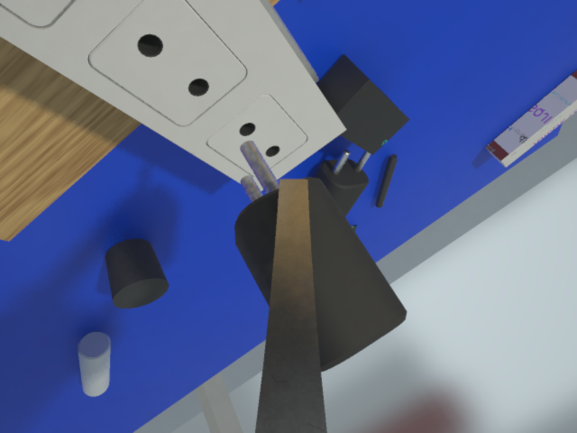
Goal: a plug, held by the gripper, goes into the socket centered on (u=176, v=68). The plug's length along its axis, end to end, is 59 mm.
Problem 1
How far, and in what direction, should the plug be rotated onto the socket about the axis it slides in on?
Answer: 32 degrees counterclockwise
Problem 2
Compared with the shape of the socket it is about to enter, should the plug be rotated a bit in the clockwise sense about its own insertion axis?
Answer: No
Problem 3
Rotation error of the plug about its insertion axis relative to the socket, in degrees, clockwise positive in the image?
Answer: +32
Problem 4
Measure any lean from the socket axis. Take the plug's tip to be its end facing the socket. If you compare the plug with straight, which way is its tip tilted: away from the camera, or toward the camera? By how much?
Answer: Toward the camera, 11 degrees
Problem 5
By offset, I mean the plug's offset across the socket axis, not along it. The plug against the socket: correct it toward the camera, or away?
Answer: toward the camera
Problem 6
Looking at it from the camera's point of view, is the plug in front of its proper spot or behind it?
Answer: behind
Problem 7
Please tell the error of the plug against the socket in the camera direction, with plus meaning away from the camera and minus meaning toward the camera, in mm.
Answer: +18.4 mm
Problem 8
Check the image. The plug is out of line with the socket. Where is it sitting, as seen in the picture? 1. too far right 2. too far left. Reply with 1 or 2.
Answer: 1
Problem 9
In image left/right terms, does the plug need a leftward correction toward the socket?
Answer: Yes
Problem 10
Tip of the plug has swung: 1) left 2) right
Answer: 1
